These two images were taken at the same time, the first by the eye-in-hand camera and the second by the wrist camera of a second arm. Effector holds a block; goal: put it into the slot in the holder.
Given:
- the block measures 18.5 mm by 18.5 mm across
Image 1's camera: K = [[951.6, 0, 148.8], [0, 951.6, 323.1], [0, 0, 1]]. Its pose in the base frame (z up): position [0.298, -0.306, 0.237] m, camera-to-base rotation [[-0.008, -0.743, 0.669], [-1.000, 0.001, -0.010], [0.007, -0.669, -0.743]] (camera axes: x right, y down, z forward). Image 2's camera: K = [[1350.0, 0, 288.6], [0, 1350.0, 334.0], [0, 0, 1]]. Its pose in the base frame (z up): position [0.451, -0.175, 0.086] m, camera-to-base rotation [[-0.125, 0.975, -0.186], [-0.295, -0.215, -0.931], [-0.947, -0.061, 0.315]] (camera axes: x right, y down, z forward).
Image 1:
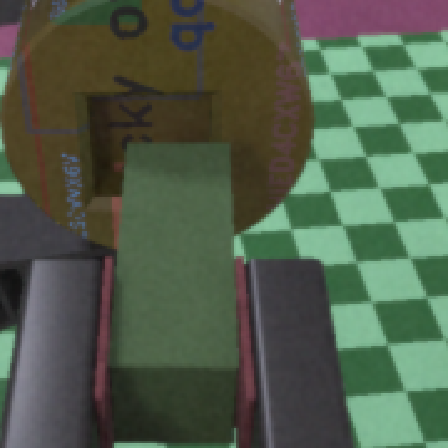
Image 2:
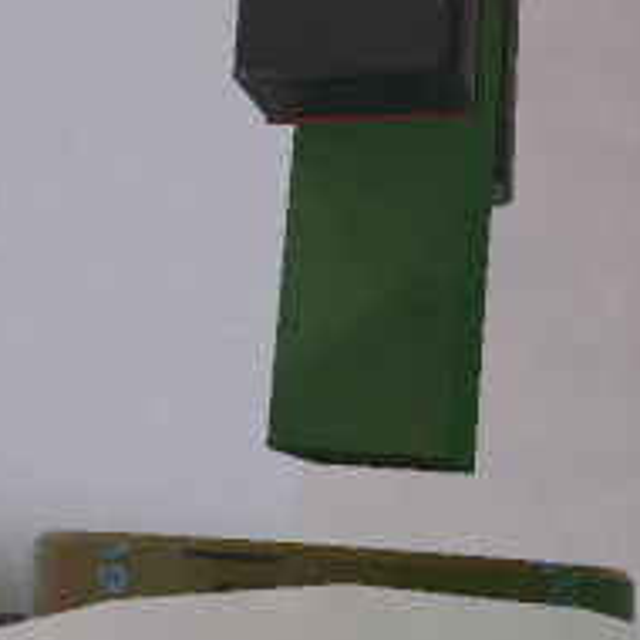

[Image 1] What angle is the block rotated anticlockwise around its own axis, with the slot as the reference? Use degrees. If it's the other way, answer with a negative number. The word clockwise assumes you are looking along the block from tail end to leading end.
0
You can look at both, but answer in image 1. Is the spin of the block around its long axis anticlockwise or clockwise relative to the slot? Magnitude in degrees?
0°
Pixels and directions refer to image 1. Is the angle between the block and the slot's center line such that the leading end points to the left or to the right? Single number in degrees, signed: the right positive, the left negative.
1
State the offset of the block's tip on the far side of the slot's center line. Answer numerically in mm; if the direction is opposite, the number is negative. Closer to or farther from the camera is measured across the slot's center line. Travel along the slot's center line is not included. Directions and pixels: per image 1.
0
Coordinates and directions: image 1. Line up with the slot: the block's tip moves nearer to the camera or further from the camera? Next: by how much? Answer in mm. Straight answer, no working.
0 mm
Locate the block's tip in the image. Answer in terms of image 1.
x=178, y=182
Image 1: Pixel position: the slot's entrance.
x=149, y=153
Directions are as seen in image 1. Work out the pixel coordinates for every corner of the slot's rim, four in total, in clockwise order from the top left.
x=85, y=101, x=211, y=100, x=209, y=201, x=93, y=202
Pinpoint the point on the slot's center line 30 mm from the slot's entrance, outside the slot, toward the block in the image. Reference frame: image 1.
x=146, y=255
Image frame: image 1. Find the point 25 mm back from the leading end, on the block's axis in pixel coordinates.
x=176, y=274
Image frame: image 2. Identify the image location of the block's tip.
x=374, y=462
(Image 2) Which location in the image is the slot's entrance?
x=360, y=553
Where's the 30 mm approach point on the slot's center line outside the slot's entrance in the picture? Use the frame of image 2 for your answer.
x=377, y=263
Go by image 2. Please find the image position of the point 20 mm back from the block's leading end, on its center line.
x=388, y=277
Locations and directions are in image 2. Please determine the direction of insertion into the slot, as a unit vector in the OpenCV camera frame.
[-0.07, 0.98, -0.17]
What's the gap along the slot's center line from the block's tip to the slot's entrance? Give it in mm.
10 mm
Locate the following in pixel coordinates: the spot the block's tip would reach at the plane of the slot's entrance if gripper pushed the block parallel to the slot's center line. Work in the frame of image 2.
x=369, y=555
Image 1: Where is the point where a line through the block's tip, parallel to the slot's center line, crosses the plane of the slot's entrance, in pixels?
x=178, y=152
